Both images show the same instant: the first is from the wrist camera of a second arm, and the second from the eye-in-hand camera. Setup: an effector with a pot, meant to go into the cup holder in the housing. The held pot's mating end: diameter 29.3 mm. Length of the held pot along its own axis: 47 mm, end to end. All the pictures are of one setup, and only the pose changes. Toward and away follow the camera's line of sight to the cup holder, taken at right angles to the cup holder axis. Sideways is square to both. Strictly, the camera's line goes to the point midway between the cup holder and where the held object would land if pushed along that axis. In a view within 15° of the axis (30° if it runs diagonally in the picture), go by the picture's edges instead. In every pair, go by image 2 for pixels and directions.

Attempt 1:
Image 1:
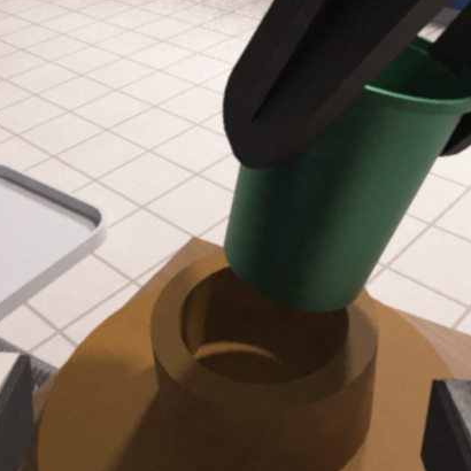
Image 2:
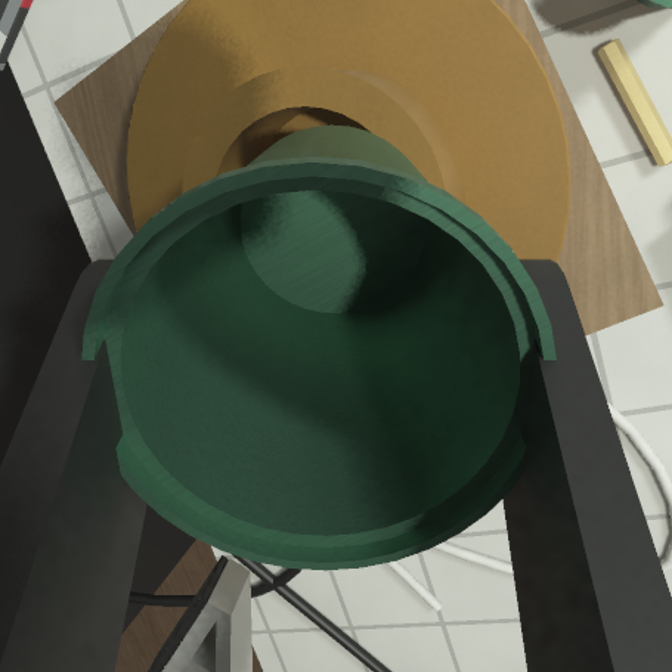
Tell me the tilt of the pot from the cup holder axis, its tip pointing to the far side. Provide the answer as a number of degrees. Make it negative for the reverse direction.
10
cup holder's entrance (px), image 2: [307, 216]
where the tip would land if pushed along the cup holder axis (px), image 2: [353, 214]
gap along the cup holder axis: 10.8 mm

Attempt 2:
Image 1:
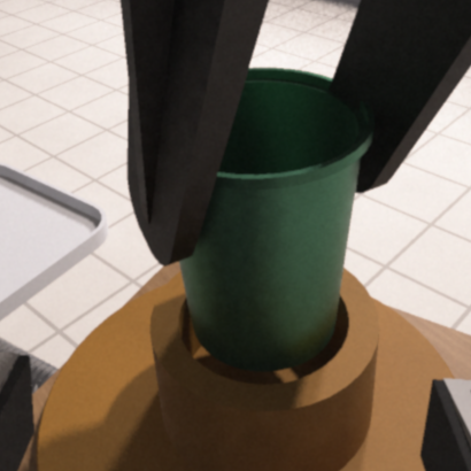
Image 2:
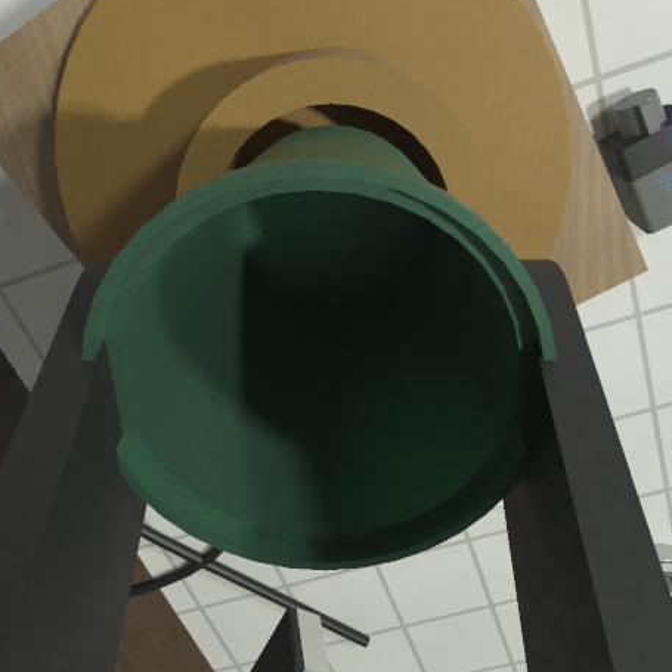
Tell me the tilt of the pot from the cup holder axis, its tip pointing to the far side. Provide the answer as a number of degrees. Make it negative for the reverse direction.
0
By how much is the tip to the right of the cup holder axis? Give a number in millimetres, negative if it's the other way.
0.0
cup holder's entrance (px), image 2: [333, 226]
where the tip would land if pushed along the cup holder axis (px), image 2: [333, 226]
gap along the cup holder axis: 0.1 mm

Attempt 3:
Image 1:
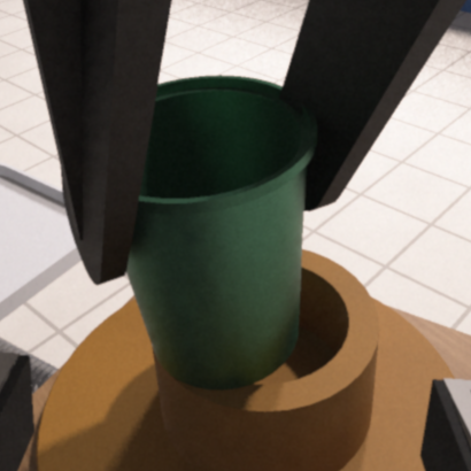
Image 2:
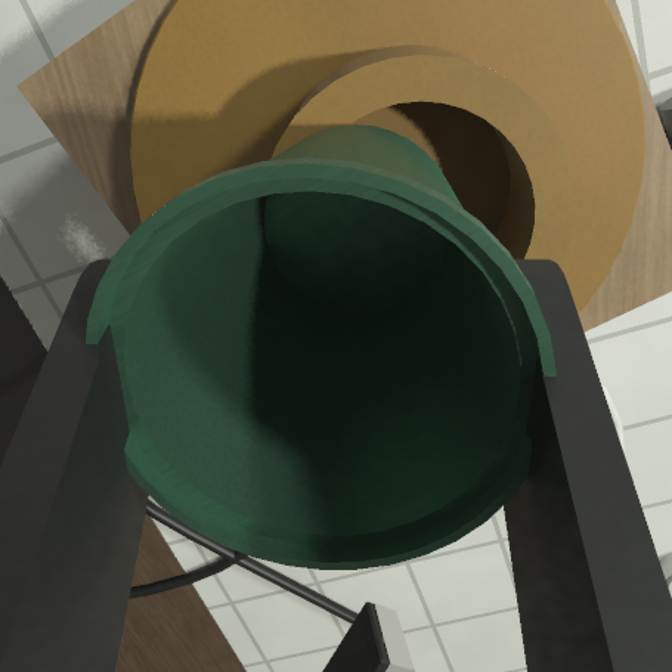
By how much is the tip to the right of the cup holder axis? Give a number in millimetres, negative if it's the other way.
-8.9
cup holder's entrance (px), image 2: [416, 224]
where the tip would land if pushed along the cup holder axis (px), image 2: [356, 224]
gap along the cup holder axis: 1.0 mm

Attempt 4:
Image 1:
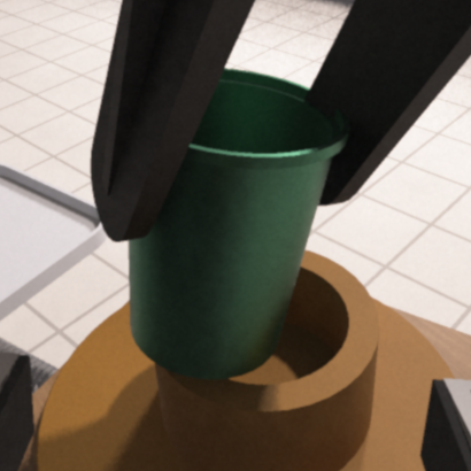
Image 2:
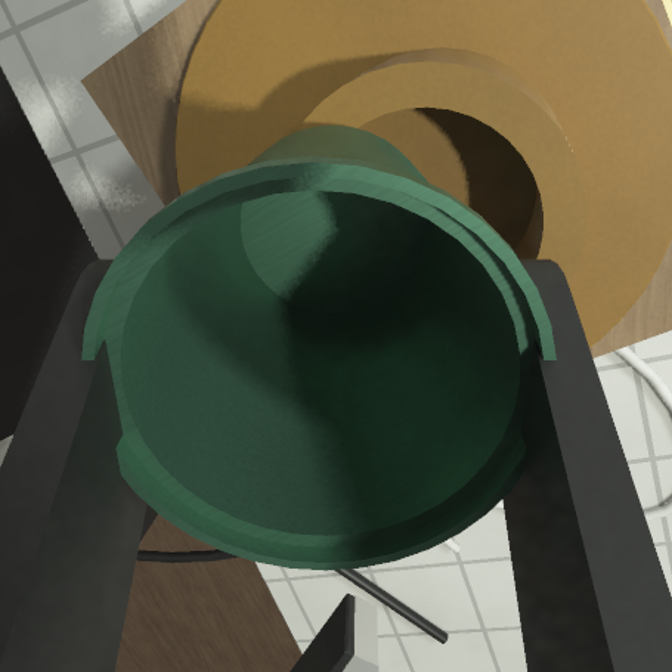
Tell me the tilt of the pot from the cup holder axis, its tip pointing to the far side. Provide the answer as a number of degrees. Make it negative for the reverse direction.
6
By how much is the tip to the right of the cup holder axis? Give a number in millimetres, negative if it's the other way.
-11.9
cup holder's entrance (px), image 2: [422, 228]
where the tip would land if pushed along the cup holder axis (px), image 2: [338, 219]
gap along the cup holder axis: 3.4 mm

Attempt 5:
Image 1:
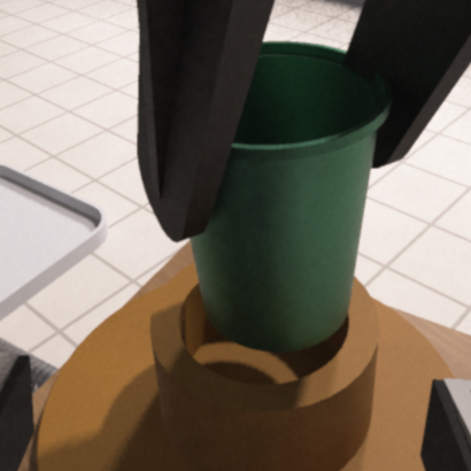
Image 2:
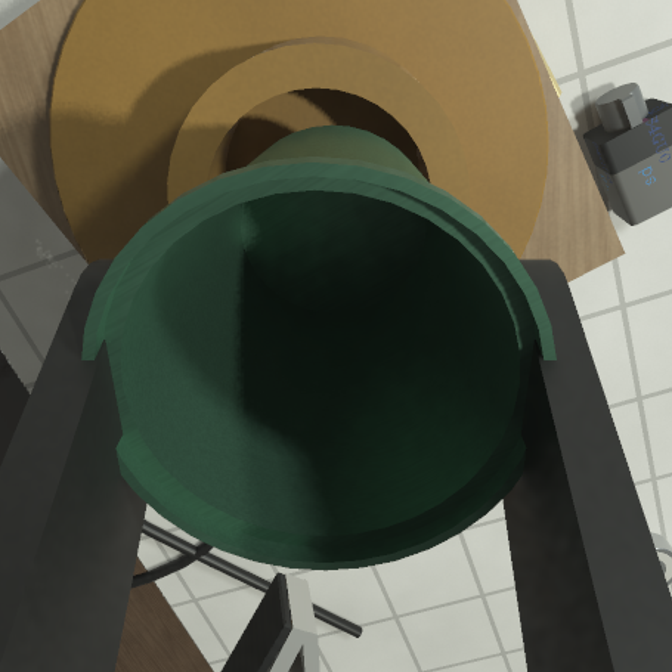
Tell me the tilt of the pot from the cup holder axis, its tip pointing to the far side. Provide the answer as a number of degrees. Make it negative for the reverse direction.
0
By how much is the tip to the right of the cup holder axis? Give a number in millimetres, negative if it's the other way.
2.4
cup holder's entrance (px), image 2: [319, 206]
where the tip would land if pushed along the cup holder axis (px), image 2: [334, 216]
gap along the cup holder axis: 5.6 mm
